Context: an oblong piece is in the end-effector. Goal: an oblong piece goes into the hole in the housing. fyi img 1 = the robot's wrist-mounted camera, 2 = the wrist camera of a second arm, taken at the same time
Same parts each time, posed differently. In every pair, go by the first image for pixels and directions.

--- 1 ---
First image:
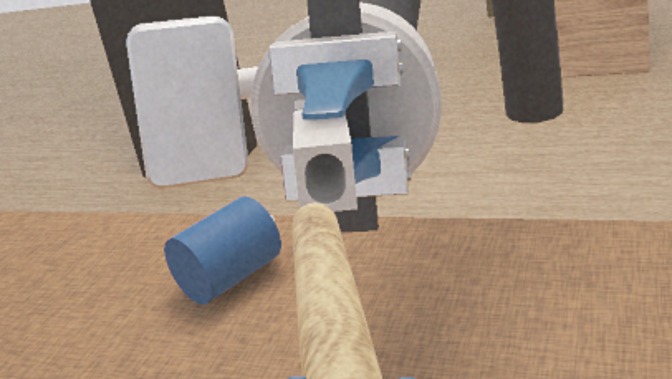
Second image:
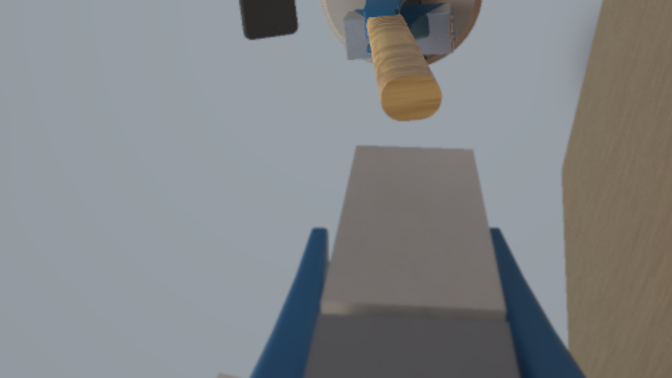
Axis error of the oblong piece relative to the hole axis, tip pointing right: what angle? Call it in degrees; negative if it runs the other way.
-2

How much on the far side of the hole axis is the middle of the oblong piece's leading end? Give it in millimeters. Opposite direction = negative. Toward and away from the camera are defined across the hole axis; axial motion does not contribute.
-1

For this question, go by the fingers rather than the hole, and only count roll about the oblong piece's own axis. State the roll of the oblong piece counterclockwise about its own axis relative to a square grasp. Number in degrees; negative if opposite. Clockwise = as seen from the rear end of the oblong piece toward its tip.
0

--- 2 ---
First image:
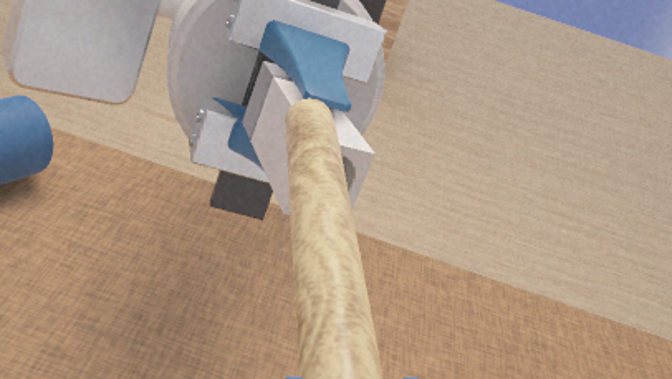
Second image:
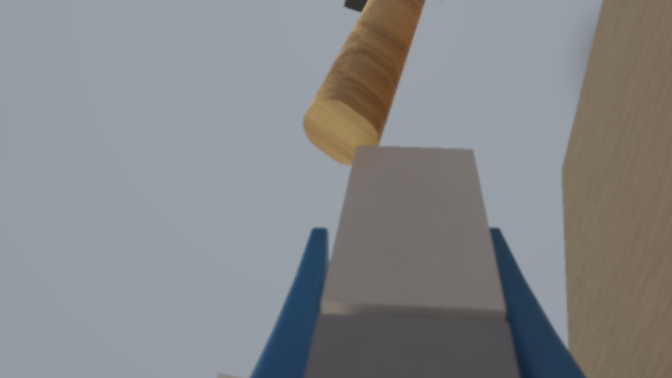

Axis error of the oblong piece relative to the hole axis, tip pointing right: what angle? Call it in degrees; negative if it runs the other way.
+11

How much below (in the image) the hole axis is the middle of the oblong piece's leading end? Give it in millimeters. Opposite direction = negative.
-15

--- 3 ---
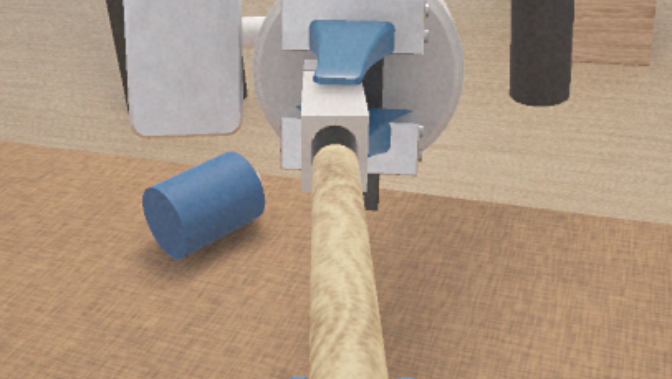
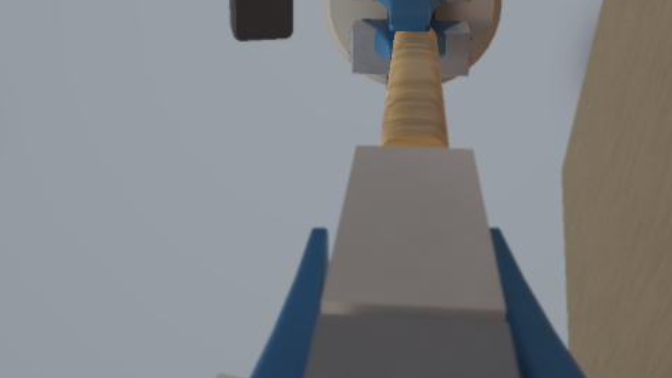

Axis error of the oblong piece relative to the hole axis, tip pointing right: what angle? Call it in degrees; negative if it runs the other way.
0

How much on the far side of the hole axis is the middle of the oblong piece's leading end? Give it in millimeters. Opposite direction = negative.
0

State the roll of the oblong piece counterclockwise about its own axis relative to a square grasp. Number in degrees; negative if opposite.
0
